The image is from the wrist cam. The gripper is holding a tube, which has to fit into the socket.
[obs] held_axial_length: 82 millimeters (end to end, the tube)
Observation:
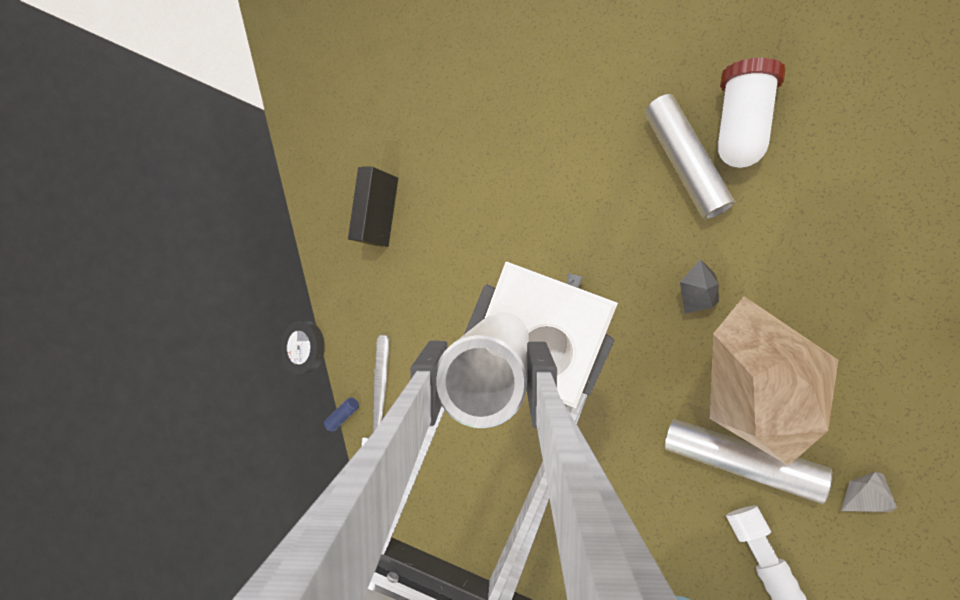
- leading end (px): [502, 337]
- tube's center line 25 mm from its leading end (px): [498, 346]
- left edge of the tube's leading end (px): [476, 337]
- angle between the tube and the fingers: 6°
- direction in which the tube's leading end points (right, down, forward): [0.10, -0.04, 0.99]
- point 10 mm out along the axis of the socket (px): [548, 357]
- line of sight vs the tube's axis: 7°
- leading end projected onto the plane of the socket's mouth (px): [502, 335]
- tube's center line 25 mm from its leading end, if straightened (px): [500, 348]
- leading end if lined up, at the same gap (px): [547, 355]
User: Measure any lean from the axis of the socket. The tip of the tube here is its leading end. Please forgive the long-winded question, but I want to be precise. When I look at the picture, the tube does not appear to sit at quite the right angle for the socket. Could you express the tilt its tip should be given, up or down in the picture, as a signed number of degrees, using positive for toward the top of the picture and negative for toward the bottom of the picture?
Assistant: +2°
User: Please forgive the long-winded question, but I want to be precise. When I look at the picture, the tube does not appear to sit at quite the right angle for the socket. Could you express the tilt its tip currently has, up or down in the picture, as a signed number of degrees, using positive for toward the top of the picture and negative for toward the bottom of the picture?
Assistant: -2°
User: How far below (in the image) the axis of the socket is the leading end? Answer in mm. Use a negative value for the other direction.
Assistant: -6.4
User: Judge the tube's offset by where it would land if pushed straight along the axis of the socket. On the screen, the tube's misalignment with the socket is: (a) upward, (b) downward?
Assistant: (a) upward
